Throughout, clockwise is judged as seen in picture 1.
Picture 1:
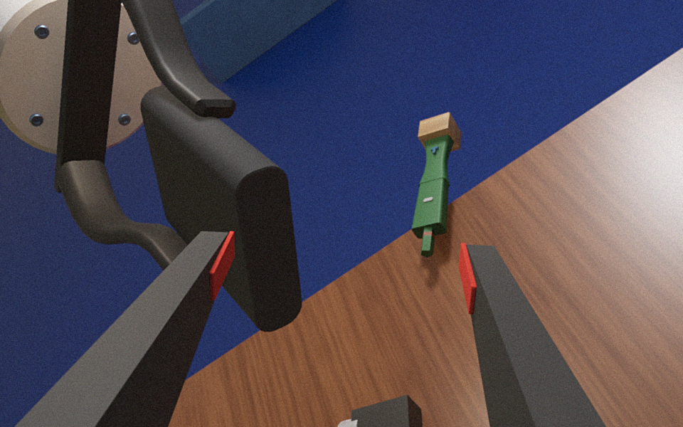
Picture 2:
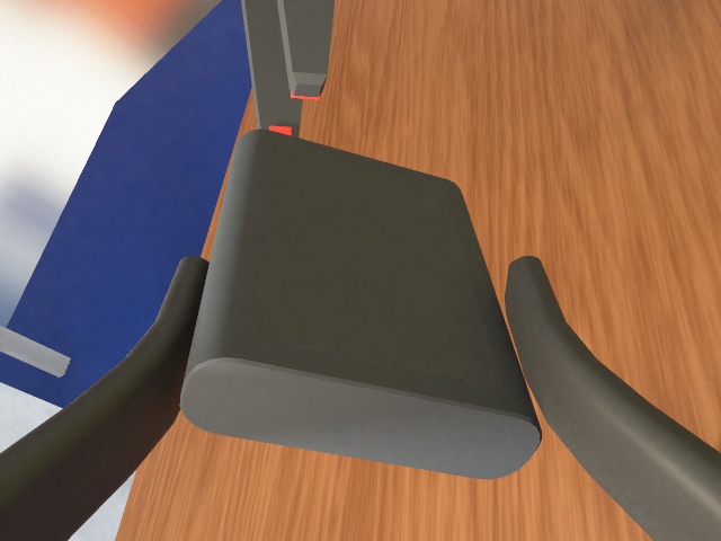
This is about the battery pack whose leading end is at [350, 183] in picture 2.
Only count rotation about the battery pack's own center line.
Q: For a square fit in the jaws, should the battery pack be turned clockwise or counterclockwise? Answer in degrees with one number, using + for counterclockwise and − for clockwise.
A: -18.4
